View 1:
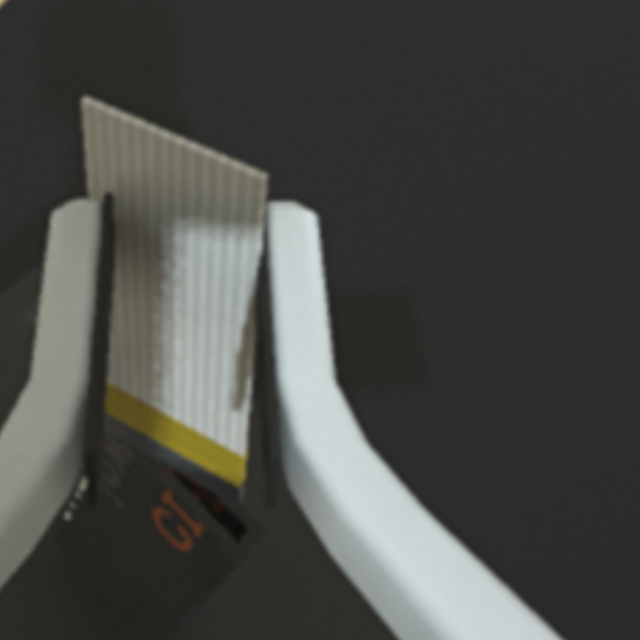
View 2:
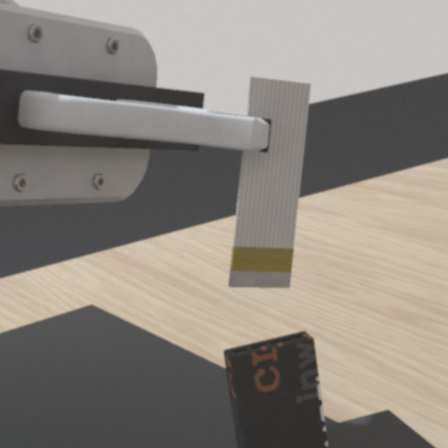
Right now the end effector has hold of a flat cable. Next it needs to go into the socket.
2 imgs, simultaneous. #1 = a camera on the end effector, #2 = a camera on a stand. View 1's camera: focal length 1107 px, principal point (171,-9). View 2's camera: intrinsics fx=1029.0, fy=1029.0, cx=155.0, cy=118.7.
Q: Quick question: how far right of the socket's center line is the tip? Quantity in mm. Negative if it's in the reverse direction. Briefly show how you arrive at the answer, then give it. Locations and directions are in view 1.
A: Tip at (171,463), socket at (188,477)
Gap along the axis ≈ 12.2 mm
Pushed straight in, it lands at (147,501)
Its miss has a component of 40.6 px left
Scale that way ≈ 8.23 px/mm
Offset = 40.6 / 8.23 = 4.9 mm
So: -4.9
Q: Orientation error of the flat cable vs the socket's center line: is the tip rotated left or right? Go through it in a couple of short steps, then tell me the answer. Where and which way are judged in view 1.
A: Tip at (171,463)
50 mm back along its center line: (171,147)
If it were straight, that would be at (322,228)
The difference has a component of 142.1 px left
At about 12.19 px/mm, that's 142.1 / 12.19 = 11.7 mm
Its top leans asin(11.7 / 50) = 14° that way, so its tip points right
So: Right
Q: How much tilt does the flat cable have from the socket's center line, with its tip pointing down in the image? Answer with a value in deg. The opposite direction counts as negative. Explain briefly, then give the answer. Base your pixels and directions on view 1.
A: Tip at (171,463)
50 mm back along its center line: (171,147)
If it were straight, that would be at (322,228)
The difference has a component of 74.1 px up in the image
At about 10.63 px/mm, that's 74.1 / 10.63 = 7.0 mm
Its top leans asin(7.0 / 50) = 8° that way, so its tip points down in the image
So: +8
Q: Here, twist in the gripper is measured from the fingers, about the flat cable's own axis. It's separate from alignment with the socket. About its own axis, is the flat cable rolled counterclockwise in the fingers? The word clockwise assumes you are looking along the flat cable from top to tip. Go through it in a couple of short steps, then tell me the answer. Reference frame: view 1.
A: Across its tip, its midline runs from (106,426) to (240,502)
Square in the fingers, that would run from (94,462) to (249,464)
So it's rolled about 30° clockwise
So: No
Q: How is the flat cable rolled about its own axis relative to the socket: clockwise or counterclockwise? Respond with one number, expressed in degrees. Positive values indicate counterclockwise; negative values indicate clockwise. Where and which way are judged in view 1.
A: +11
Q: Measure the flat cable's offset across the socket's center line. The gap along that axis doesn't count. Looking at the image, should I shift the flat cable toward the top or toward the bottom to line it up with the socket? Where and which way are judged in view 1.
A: Shift it toward the top of the image.
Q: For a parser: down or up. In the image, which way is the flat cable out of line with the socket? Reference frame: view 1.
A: down
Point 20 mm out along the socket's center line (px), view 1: (233,410)
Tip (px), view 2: (259,287)
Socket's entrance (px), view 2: (268,342)
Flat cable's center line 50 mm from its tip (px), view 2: (280,85)
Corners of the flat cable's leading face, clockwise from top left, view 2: (228,286), (287,287), (289,288), (230,287)
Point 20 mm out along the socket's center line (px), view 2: (257,263)
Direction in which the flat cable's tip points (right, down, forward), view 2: [-0.10, 0.99, 0.02]
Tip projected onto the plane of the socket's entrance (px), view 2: (265,334)
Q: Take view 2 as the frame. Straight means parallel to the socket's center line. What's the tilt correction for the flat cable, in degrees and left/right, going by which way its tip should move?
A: 14° right
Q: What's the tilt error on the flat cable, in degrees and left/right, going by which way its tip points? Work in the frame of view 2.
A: 14° left
